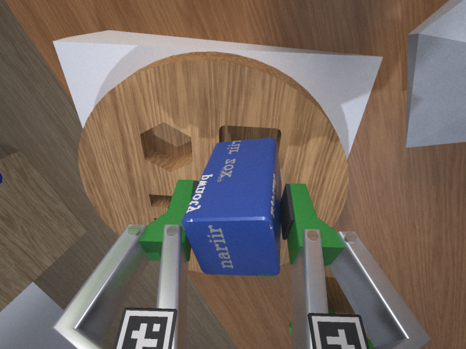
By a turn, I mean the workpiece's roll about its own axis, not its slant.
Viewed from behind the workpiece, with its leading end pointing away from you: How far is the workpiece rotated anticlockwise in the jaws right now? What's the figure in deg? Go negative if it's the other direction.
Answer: 13
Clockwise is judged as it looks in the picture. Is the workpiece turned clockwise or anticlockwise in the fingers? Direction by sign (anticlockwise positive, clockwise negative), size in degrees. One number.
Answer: 13
